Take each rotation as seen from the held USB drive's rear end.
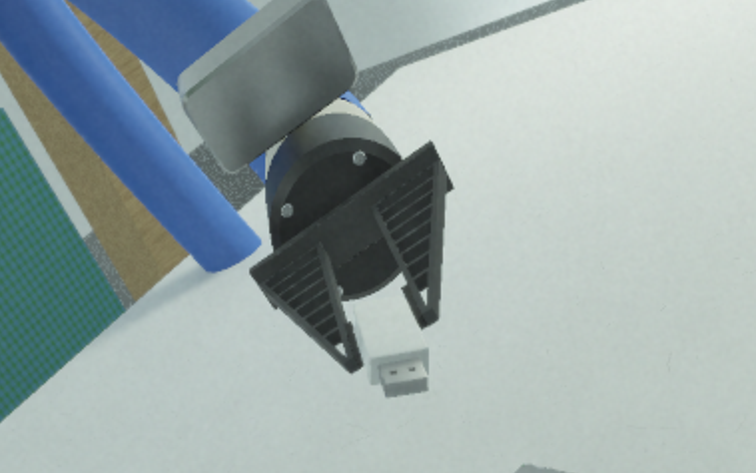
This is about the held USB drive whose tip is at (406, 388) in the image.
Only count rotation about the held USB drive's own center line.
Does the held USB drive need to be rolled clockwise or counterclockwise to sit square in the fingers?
Clockwise
